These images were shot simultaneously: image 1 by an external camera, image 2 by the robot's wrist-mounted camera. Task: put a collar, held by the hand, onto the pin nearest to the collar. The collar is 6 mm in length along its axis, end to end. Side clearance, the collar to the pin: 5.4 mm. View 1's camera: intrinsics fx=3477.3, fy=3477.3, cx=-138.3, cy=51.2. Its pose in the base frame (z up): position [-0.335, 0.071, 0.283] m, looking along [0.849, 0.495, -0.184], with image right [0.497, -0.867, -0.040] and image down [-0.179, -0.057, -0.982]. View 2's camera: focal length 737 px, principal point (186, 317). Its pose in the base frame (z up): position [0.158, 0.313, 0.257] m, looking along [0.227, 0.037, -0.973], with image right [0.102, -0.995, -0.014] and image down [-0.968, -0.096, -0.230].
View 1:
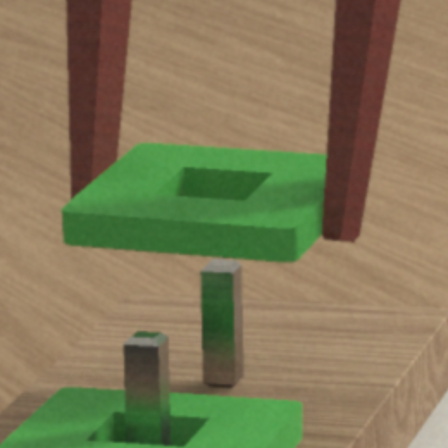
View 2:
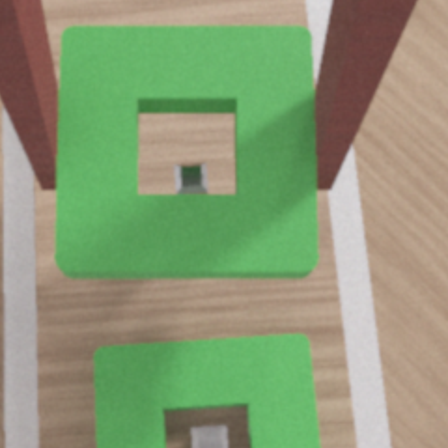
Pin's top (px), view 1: (220, 262)
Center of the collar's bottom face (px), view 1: (214, 217)
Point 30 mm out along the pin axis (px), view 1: (217, 96)
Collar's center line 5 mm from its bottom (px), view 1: (213, 190)
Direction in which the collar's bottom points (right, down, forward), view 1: [0.06, 0.96, 0.26]
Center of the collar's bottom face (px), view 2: (186, 159)
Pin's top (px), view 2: (191, 175)
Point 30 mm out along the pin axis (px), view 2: (189, 89)
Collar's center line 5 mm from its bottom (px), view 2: (186, 148)
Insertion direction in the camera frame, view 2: [0.01, 0.23, 0.97]
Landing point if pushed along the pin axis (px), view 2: (187, 178)
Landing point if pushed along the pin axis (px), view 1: (215, 262)
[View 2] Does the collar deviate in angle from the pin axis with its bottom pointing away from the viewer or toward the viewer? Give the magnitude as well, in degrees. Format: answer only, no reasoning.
4.5° away
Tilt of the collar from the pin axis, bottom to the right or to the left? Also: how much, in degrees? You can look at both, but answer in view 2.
0.7° left
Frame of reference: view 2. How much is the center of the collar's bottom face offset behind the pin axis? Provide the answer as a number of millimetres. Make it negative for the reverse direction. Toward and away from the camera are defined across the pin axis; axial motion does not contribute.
-1
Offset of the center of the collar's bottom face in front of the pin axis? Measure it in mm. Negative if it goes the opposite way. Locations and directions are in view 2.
1
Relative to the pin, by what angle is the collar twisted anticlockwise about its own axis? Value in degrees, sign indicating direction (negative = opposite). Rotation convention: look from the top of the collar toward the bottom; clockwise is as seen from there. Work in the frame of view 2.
-3.7
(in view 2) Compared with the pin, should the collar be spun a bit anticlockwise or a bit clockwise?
anticlockwise
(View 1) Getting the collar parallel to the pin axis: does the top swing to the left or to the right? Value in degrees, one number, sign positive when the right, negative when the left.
0.7
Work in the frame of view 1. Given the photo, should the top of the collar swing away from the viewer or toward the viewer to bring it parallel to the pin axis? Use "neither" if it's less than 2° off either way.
Away
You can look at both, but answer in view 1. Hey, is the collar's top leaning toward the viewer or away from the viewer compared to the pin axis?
Toward
